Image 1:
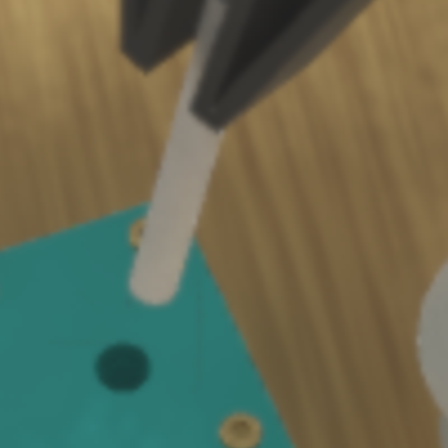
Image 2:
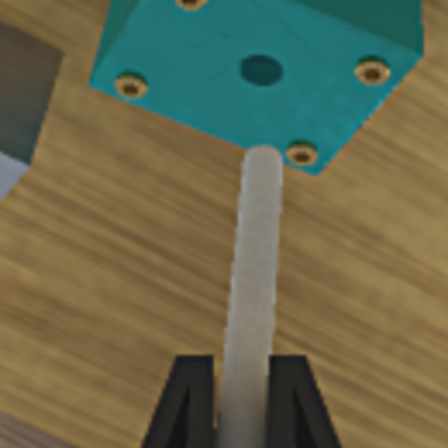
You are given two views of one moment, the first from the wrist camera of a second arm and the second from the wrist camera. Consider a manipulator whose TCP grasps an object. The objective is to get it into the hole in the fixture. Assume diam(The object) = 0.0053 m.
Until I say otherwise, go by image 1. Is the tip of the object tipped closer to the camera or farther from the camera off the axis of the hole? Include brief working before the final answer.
Tip at (152, 285)
20 mm back along its center line: (186, 167)
If it were straight, that would be at (156, 184)
The difference has a component of 20.8 px farther from the camera
At about 7.92 px/mm, that's 20.8 / 7.92 = 2.6 mm
Its rear end leans asin(2.6 / 20) = 7° that way, so its tip points closer to the camera
=> Closer

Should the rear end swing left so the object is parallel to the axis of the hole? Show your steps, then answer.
Tip at (152, 285)
20 mm back along its center line: (186, 167)
If it were straight, that would be at (156, 184)
The difference has a component of 30.1 px right
At about 9.49 px/mm, that's 30.1 / 9.49 = 3.2 mm
Its rear end leans asin(3.2 / 20) = 9° that way, so its tip points left
=> Yes
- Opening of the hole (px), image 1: (122, 367)
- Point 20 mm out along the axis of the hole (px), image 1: (124, 279)
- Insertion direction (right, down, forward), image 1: [0.04, 0.43, 0.90]
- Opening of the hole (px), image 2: (260, 70)
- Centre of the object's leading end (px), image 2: (263, 161)
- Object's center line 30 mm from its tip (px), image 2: (248, 352)
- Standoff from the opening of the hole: 17.7 mm
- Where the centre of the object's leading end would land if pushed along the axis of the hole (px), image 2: (274, 59)
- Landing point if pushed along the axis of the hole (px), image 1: (150, 363)

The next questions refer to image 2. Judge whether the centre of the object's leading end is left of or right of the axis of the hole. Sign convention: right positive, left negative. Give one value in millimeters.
+1.8
